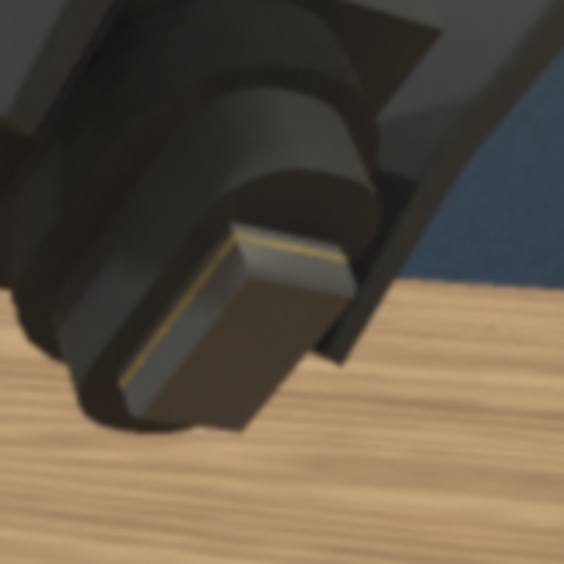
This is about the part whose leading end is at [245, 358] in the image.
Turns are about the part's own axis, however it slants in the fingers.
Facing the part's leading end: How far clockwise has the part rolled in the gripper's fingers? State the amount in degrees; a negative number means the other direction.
-23
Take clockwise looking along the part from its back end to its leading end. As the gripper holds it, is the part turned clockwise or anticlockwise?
clockwise
